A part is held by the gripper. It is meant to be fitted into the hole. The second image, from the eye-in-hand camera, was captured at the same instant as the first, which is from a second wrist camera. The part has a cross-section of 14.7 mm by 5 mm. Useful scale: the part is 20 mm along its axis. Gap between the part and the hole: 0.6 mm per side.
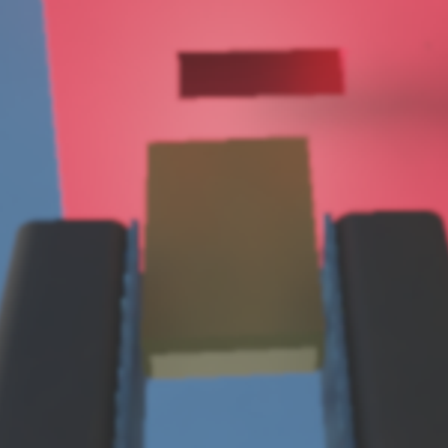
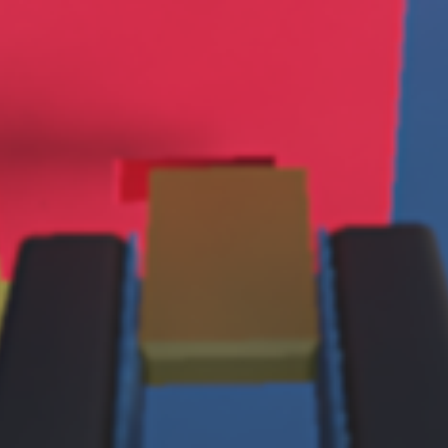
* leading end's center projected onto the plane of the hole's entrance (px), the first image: (227,112)
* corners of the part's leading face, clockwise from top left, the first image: (156,140), (298,135), (298,159), (157,164)
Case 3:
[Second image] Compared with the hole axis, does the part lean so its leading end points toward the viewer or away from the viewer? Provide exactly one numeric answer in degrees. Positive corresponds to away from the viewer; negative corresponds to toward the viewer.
3
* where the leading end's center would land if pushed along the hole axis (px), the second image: (228,143)
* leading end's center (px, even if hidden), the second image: (229,180)
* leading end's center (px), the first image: (227,150)
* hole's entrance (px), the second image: (195,179)
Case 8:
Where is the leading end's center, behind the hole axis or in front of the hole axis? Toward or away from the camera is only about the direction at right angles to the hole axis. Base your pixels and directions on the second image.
in front
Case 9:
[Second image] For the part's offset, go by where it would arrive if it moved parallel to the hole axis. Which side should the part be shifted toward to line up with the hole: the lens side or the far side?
the far side
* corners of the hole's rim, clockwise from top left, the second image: (114,159), (275,155), (274,198), (117,202)
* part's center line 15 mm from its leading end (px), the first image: (232,300)
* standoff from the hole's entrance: 4.6 mm
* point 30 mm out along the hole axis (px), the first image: (275,372)
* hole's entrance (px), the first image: (262,73)
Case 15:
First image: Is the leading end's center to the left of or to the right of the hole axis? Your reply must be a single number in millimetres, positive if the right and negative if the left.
-3.4
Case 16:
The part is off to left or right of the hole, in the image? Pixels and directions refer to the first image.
Left
